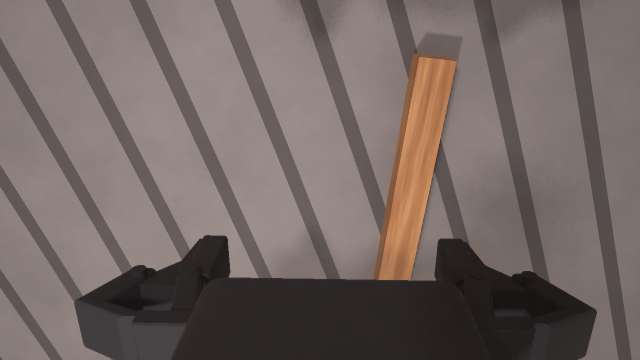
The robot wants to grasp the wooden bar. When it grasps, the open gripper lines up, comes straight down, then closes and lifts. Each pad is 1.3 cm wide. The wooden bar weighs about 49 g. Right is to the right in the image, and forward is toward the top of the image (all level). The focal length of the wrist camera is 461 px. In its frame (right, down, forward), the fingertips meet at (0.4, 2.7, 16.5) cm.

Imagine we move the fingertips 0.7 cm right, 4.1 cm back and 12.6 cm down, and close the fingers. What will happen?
A finger hits the wooden bar on the way in.
